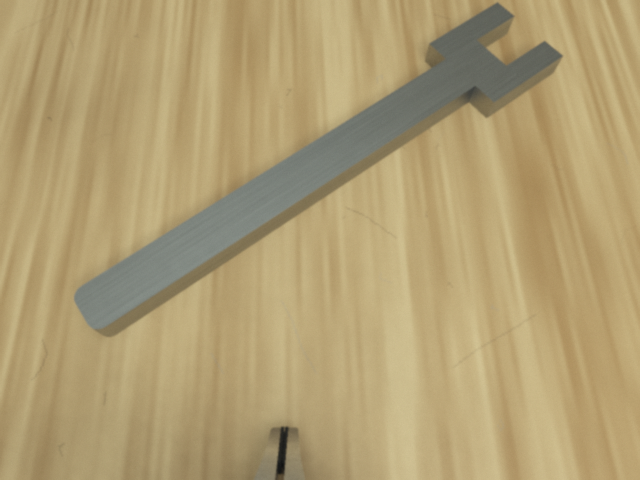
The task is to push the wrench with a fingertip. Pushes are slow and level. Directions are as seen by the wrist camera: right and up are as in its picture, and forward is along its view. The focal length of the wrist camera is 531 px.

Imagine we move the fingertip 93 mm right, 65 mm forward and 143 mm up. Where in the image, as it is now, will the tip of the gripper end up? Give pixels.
[511, 42]

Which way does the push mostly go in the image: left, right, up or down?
up

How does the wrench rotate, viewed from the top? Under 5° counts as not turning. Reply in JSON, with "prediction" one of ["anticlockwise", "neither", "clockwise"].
{"prediction": "anticlockwise"}
